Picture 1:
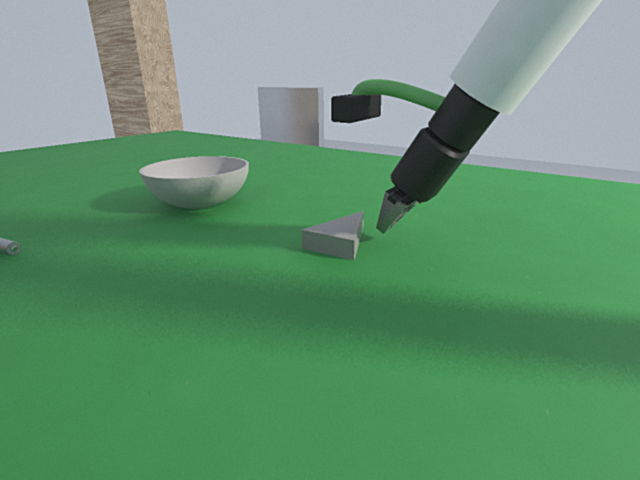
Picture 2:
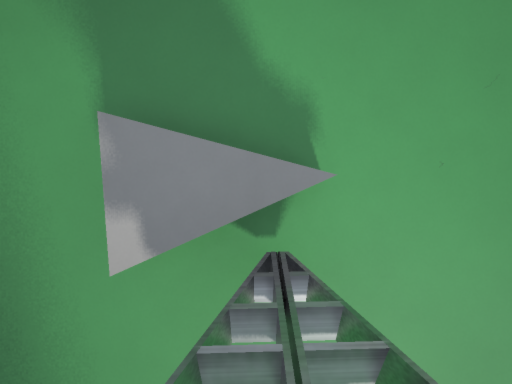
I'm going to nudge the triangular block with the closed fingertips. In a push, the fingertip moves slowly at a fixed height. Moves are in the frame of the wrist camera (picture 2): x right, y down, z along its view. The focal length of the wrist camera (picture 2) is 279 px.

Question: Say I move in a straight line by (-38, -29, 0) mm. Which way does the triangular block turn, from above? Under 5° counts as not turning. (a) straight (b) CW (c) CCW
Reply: a

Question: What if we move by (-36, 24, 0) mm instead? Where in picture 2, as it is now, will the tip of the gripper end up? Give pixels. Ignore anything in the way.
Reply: (187, 321)

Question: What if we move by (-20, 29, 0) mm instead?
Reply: (226, 333)

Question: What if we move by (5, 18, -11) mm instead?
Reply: (292, 317)
